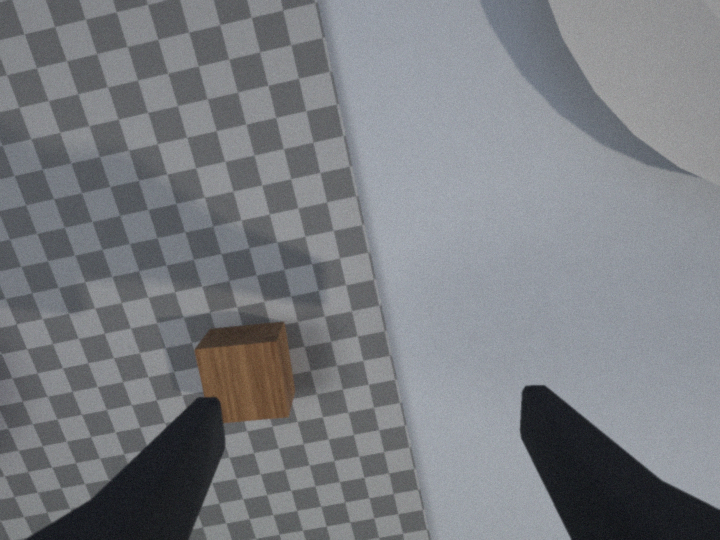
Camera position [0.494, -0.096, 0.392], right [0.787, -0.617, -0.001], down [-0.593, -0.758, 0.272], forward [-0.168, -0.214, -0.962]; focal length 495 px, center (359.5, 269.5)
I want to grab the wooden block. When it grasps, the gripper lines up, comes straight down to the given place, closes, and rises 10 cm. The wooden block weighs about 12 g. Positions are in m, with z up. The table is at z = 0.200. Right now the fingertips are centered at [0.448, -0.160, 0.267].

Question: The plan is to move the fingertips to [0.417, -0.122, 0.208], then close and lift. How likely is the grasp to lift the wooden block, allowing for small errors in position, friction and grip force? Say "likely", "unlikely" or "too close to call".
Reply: unlikely

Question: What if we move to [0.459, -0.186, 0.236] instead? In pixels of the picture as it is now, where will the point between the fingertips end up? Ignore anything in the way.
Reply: [439, 402]

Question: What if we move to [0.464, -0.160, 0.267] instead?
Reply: [414, 386]

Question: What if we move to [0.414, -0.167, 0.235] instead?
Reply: [307, 430]
